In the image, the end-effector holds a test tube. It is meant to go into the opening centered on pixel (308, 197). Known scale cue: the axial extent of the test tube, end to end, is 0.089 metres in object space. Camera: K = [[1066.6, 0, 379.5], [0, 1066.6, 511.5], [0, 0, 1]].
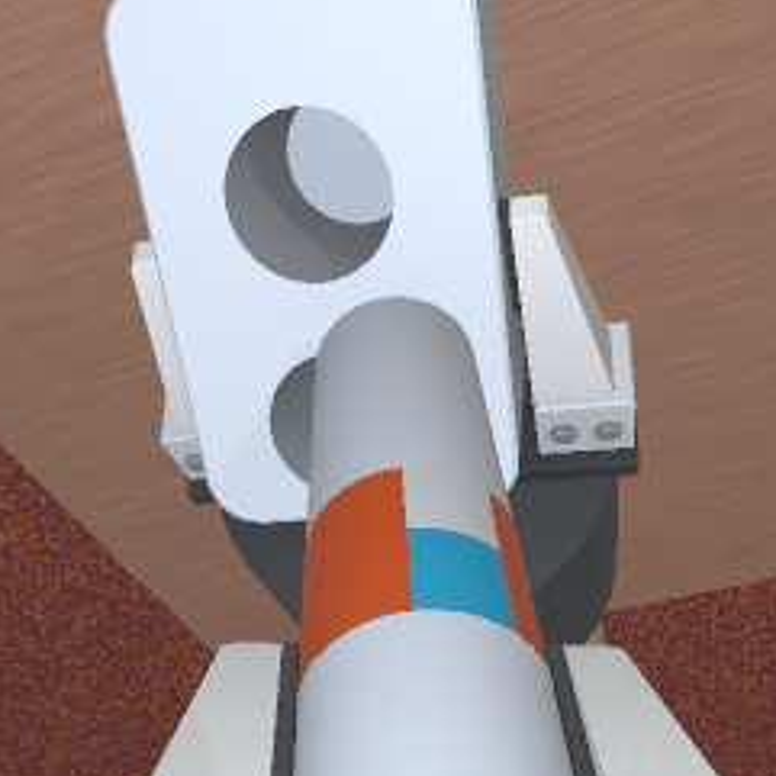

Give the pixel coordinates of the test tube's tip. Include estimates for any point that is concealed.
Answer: (395, 369)
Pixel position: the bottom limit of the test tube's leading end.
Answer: (394, 431)
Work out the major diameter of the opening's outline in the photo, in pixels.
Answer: 179
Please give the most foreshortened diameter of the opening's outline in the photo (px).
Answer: 166
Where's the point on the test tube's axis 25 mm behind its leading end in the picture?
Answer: (403, 462)
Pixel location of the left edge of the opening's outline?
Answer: (224, 195)
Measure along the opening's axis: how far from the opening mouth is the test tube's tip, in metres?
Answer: 0.0076 m
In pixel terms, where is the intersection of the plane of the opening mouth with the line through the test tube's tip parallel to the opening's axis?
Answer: (402, 351)
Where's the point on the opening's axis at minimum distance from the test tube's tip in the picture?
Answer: (296, 209)
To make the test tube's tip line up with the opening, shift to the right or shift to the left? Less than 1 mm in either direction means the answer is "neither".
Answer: left
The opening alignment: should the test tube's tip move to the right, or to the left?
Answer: left
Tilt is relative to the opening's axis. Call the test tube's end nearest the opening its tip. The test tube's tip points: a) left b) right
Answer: a
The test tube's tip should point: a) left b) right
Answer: b
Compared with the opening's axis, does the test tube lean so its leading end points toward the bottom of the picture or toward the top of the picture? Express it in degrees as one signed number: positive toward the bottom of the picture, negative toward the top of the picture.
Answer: -6
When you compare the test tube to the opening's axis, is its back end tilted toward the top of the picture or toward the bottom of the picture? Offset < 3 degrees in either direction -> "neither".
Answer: down
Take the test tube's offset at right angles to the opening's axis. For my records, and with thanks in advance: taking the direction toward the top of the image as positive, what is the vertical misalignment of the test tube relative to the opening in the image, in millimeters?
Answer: -21.2 mm
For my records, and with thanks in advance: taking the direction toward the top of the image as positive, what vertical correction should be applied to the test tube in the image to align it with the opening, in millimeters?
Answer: +21.2 mm
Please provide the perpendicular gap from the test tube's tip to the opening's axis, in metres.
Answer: 0.0249
